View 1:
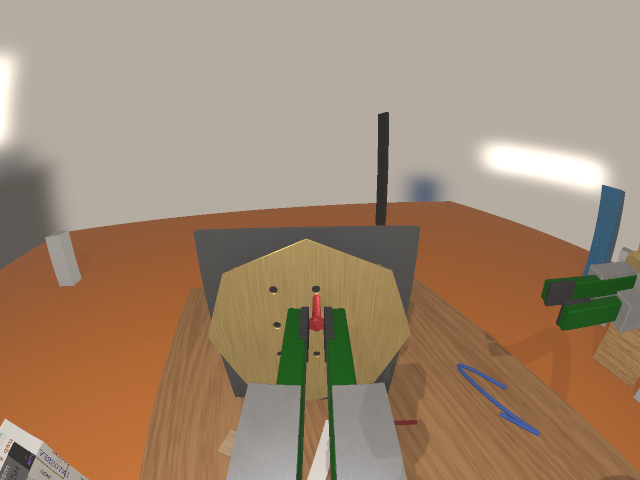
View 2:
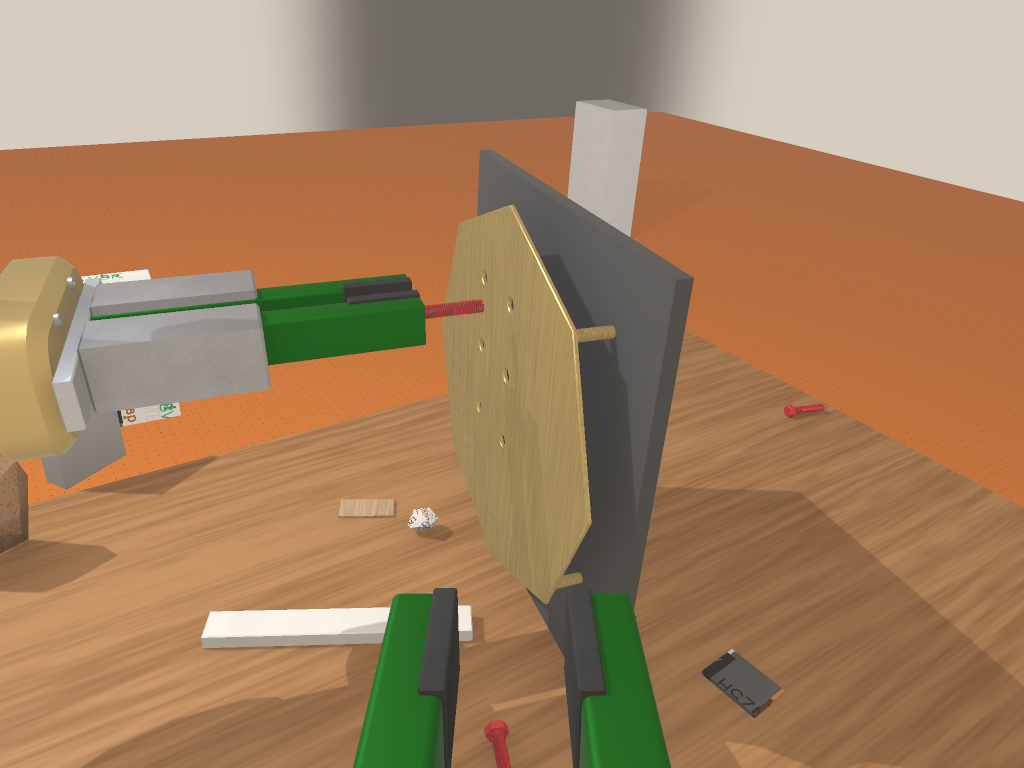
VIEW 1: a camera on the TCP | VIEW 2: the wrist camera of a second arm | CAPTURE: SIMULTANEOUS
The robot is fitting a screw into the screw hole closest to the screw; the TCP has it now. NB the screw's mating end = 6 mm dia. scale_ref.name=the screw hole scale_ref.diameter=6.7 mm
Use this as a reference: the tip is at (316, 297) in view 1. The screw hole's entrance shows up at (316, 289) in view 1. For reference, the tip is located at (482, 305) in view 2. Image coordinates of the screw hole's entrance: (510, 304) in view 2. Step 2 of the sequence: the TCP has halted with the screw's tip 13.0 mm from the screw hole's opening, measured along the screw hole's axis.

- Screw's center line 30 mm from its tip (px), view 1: (316, 323)
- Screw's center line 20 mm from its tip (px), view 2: (437, 310)
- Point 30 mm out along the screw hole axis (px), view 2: (444, 311)
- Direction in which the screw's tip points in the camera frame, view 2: [0.94, -0.14, 0.30]
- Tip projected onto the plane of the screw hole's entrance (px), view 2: (510, 302)
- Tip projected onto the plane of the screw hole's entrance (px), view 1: (315, 288)
